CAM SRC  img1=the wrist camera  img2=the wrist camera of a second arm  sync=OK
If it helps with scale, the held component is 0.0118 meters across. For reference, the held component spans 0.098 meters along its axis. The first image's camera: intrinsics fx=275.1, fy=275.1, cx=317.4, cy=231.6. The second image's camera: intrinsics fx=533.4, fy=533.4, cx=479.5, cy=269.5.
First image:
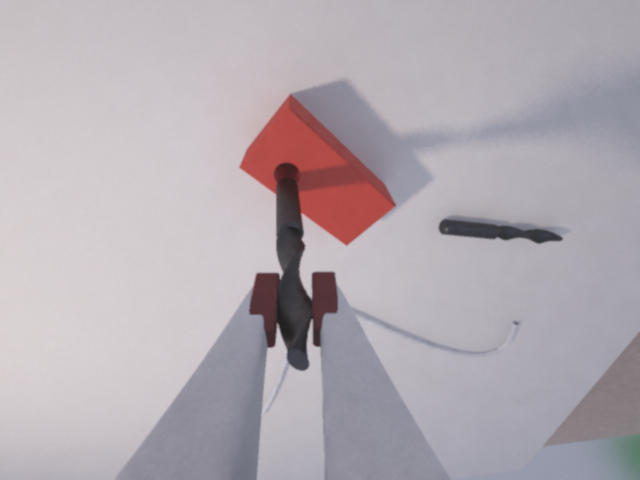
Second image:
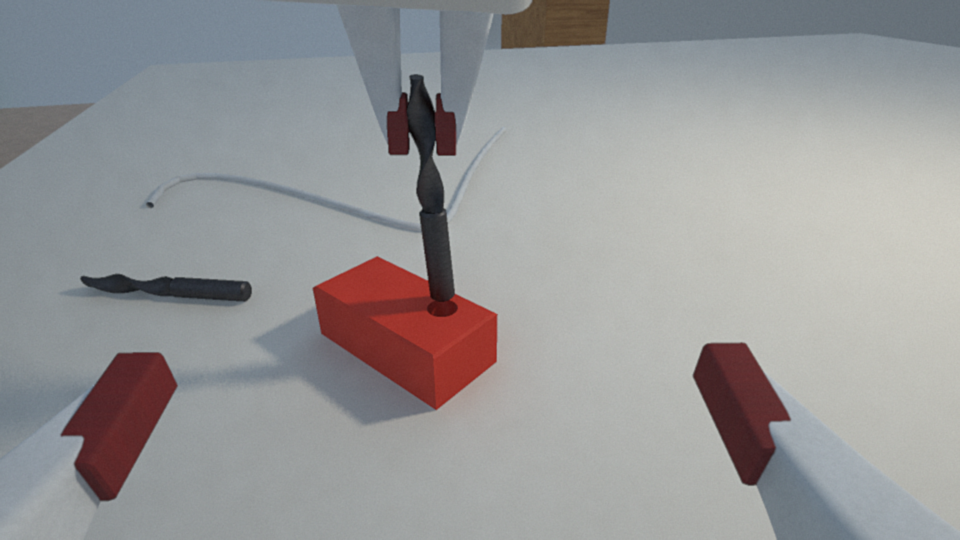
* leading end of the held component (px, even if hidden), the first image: (287, 186)
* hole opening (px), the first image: (287, 175)
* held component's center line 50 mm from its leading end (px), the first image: (290, 244)
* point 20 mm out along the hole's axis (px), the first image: (285, 192)
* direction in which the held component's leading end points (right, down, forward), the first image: [-0.12, -0.60, 0.79]
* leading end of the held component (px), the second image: (442, 296)
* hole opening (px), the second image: (442, 308)
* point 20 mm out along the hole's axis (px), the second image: (440, 270)
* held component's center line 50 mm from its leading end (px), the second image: (430, 196)
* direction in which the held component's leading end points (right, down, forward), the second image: [0.06, 0.86, 0.51]
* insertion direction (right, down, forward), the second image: [0.00, 0.86, 0.51]
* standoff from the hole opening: 0.0030 m
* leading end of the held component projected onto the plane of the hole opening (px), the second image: (443, 301)
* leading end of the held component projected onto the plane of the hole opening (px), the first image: (287, 183)
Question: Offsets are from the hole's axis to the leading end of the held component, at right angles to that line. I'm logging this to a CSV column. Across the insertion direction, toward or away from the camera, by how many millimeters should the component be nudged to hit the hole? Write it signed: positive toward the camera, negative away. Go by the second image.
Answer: 5.3
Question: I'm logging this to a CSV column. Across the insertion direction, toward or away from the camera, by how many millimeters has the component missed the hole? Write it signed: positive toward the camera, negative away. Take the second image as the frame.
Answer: -5.3
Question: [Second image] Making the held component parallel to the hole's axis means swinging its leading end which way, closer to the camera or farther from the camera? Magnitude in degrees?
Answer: 0 degrees
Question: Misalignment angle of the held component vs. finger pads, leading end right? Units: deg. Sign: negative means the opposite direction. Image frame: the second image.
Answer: 5
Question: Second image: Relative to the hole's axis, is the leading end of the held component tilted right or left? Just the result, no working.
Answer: right
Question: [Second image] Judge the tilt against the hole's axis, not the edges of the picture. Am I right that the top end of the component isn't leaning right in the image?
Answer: Yes
